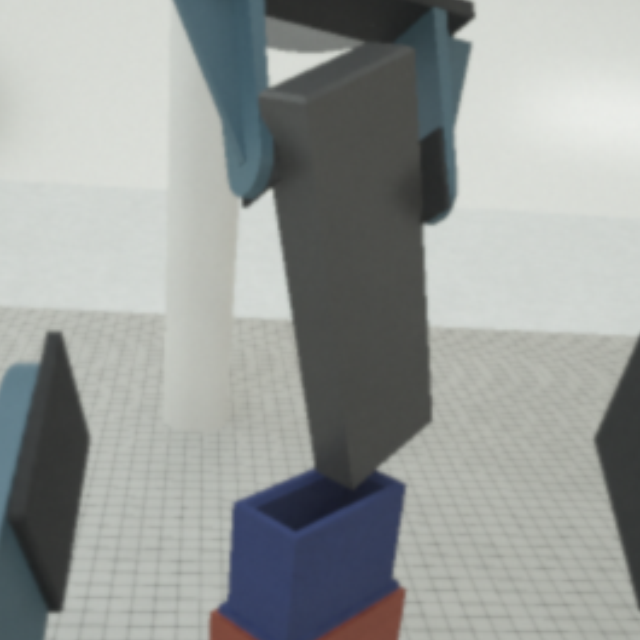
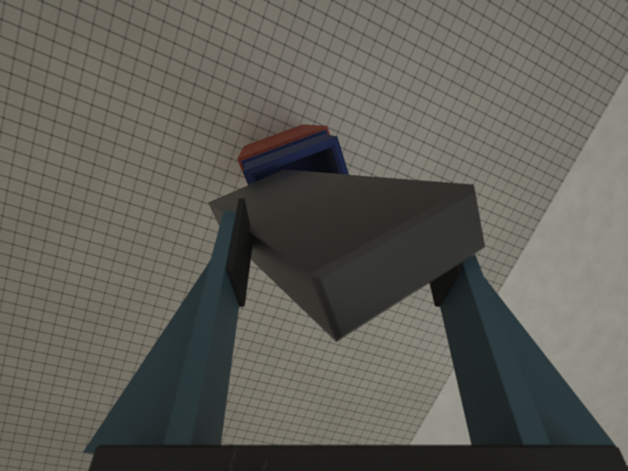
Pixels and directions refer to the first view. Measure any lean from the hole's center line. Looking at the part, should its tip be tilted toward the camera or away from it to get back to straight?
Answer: toward

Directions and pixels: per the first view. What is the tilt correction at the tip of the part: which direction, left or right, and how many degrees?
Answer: Left, 11°

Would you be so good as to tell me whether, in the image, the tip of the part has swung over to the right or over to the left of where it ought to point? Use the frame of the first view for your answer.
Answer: It has swung 11° over to the right.

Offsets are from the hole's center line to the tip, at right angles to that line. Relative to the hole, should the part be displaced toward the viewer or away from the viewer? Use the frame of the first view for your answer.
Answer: Toward the viewer

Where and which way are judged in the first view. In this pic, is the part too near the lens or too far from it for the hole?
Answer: Too far

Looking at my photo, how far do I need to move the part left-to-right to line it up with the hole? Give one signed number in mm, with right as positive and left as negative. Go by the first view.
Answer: -15 mm

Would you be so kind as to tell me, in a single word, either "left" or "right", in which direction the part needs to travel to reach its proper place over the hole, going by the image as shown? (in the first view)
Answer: left

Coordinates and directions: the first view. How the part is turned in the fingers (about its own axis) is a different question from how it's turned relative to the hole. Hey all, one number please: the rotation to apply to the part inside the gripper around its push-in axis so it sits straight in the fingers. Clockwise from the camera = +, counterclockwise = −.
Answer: 21°

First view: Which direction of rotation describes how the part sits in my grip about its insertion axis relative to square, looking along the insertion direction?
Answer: Counterclockwise

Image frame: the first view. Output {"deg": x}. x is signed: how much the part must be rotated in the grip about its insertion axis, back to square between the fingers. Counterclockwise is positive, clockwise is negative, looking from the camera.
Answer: {"deg": -21}
